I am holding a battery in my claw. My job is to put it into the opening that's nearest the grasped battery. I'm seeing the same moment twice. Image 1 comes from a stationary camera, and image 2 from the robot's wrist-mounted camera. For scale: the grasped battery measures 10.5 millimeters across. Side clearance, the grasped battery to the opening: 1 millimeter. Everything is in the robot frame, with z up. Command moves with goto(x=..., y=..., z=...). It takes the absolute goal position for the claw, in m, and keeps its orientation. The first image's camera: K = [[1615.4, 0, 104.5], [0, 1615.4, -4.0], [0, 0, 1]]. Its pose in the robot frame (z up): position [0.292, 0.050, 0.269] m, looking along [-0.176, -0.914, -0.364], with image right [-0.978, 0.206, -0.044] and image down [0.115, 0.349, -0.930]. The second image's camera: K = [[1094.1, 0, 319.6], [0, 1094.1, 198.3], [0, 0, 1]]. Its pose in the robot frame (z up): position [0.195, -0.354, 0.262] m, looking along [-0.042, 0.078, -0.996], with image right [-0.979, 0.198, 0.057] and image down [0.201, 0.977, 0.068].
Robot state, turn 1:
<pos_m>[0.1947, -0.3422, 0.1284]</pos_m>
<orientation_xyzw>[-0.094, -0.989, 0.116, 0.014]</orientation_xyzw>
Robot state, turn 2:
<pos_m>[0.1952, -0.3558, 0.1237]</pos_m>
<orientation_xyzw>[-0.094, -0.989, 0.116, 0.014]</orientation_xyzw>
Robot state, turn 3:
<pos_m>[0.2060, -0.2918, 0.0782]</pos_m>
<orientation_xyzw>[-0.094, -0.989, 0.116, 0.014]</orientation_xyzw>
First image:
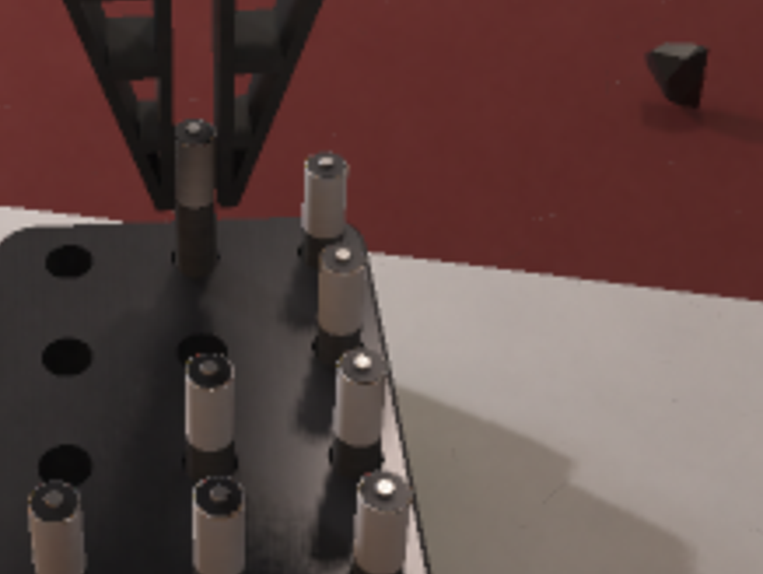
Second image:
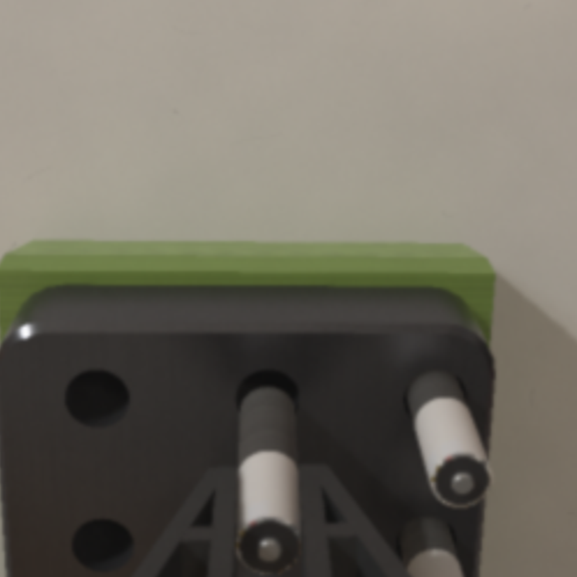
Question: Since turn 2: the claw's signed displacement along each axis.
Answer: [0.0108, 0.0640, -0.0455]
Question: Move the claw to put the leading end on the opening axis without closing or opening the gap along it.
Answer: goto(x=0.2054, y=-0.2943, z=0.0788)
